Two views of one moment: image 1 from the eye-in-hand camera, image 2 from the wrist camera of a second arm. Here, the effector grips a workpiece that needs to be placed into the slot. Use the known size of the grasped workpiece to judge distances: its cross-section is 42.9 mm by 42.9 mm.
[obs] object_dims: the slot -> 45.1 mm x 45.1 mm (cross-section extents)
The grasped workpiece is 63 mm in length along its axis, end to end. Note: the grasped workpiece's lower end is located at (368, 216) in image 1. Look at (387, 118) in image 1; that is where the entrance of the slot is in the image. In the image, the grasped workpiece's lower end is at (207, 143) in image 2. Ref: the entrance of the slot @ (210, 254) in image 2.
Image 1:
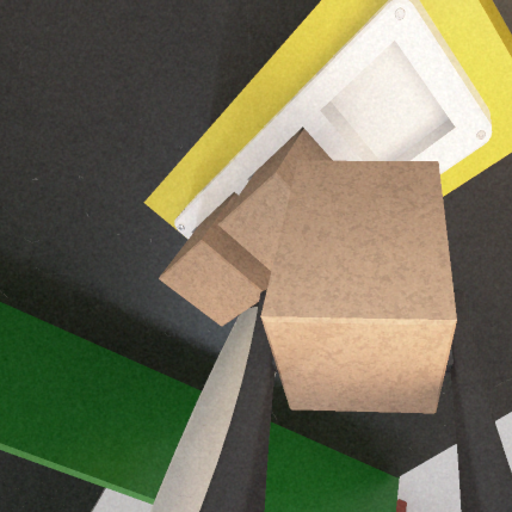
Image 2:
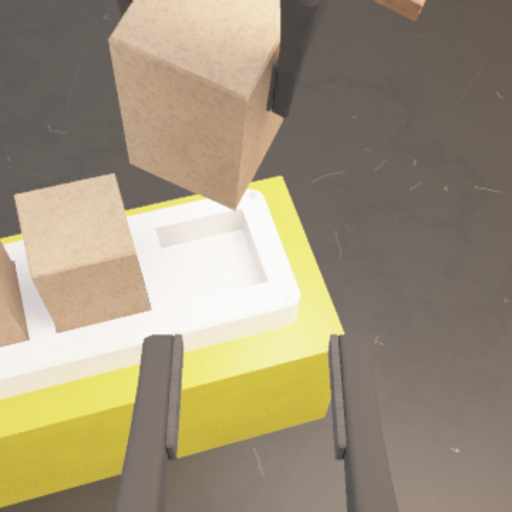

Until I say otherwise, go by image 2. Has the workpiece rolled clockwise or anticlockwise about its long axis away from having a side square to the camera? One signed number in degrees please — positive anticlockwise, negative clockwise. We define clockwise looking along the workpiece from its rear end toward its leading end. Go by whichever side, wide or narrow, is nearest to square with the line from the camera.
-24
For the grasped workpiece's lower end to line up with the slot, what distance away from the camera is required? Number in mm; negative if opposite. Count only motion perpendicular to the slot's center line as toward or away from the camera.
4.4
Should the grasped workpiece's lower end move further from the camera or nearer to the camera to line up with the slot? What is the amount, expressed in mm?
4.4 mm further
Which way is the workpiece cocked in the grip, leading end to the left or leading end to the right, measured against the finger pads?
Right
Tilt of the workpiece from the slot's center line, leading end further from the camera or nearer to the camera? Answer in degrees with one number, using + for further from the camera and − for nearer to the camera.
9
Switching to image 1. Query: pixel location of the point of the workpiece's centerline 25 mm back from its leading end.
(365, 267)
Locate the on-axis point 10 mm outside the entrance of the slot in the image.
(384, 127)
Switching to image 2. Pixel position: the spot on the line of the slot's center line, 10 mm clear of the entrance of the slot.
(210, 242)
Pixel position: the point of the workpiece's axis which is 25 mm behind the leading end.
(208, 99)
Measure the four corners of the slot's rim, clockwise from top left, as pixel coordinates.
(154, 228), (242, 208), (268, 281), (177, 304)
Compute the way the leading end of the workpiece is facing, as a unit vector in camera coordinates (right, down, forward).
[-0.08, 0.25, 0.96]
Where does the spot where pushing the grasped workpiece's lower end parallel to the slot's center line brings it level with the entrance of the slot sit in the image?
(213, 262)
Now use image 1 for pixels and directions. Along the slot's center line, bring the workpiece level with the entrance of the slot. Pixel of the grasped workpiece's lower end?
(393, 126)
